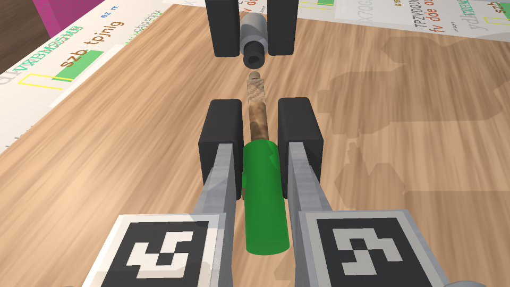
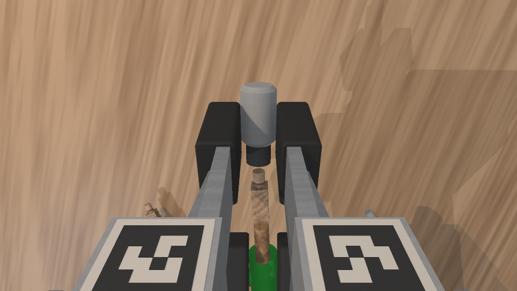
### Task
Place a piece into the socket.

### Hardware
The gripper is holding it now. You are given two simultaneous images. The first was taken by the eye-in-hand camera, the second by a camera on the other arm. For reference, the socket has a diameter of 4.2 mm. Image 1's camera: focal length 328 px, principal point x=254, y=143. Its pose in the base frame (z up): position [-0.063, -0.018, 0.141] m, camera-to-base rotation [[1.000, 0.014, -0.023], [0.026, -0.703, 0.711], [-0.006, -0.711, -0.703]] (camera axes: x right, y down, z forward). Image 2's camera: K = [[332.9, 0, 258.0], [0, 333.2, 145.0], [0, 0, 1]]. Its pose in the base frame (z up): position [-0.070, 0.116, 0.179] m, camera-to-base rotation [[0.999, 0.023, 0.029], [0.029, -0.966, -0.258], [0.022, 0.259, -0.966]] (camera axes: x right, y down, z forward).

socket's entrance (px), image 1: x=254, y=60
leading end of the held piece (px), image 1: x=254, y=75
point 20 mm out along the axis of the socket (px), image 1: x=254, y=100
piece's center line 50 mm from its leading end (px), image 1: x=264, y=203
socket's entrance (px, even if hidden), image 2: x=258, y=161
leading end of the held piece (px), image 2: x=258, y=170
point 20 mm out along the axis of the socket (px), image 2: x=258, y=216
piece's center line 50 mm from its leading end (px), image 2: x=264, y=287
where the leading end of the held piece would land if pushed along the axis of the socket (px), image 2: x=258, y=157
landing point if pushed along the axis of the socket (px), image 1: x=254, y=67
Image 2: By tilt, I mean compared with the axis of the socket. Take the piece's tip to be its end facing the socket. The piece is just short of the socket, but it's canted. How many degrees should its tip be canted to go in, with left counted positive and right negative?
-2.6°
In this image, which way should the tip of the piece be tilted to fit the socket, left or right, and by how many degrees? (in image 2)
Right, 2.6 degrees
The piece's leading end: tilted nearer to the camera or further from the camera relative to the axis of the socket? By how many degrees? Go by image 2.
nearer, 0.9°
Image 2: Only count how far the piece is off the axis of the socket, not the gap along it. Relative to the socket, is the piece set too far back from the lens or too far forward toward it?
Too far back from the lens, 2.9 mm.
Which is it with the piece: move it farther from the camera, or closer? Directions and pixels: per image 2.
Move it closer to the camera, 2.9 mm.
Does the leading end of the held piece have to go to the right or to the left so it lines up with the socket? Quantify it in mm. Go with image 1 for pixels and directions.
left, 0.1 mm
